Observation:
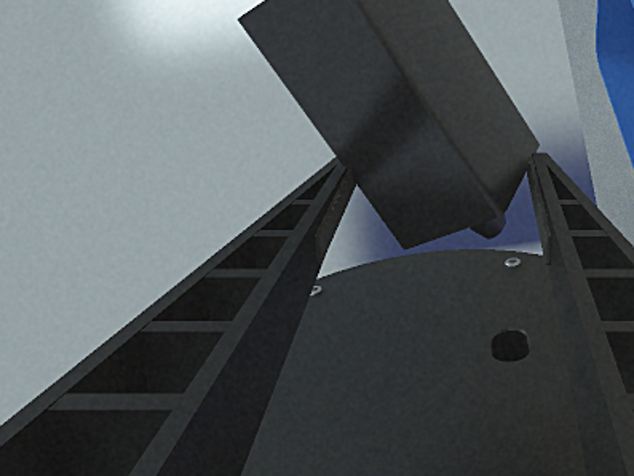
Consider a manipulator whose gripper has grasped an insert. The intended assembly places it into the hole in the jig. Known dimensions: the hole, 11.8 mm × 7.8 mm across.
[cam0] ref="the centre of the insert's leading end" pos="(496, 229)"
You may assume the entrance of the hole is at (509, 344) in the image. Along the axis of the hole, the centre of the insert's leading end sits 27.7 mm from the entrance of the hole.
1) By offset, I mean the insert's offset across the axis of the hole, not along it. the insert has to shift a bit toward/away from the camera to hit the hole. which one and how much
away, 1 mm
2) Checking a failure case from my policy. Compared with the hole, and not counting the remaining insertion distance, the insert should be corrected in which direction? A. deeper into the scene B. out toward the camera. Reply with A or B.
A
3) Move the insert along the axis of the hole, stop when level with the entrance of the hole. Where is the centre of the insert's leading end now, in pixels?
(512, 347)
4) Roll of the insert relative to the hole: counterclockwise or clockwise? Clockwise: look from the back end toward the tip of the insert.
Clockwise
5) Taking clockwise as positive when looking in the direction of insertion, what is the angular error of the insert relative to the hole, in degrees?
26.2°
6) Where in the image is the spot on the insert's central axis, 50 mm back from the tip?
(357, 24)
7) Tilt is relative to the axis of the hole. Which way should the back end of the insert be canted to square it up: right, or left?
It should be canted right.
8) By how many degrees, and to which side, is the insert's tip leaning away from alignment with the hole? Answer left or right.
24.7 degrees, right
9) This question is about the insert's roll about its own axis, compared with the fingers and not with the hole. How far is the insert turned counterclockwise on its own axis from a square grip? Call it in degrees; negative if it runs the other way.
-22.9
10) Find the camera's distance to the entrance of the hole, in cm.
16.3 cm
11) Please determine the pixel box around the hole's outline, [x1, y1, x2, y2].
[491, 328, 528, 360]
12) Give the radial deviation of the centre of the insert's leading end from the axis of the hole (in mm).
1 mm
